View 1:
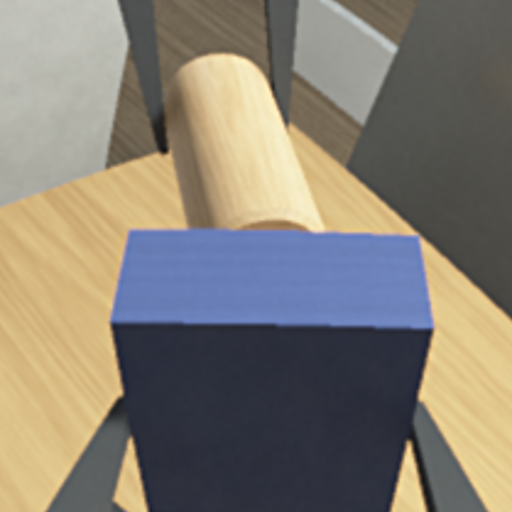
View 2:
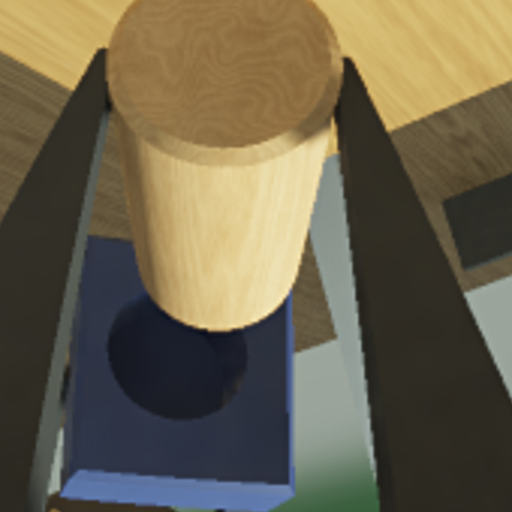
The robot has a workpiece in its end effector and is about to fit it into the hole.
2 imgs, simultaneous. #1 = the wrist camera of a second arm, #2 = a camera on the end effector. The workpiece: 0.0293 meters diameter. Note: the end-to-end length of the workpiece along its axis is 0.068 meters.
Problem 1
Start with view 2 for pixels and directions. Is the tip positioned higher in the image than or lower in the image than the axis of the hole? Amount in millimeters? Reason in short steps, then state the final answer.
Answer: Tip at [218, 255], hole at [178, 351]
Gap along the axis ≈ 31.8 mm
Pushed straight in, it lands at [181, 314]
Its miss has a component of 36.6 px up in the image
Scale that way ≈ 4.53 px/mm
Offset = 36.6 / 4.53 = 8.1 mm
Final answer: Higher, 8.1 mm
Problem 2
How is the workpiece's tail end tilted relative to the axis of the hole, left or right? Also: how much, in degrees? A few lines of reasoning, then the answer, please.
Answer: Tip at [218, 255]
50 mm back along its center line: [222, 124]
If it were straight, that would be at [303, 114]
The difference has a component of 79.2 px left
At about 7.03 px/mm, that's 79.2 / 7.03 = 11.3 mm
Its tail end leans asin(11.3 / 50) = 13° that way, so its tip points right
Final answer: Left, 13°
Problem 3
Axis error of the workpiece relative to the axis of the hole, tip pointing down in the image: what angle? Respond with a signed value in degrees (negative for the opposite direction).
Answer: -3
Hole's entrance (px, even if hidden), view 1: [258, 346]
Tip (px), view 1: [264, 264]
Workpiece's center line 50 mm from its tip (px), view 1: [225, 133]
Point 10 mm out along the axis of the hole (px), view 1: [260, 307]
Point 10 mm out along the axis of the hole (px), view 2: [188, 335]
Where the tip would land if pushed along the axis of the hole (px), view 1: [261, 375]
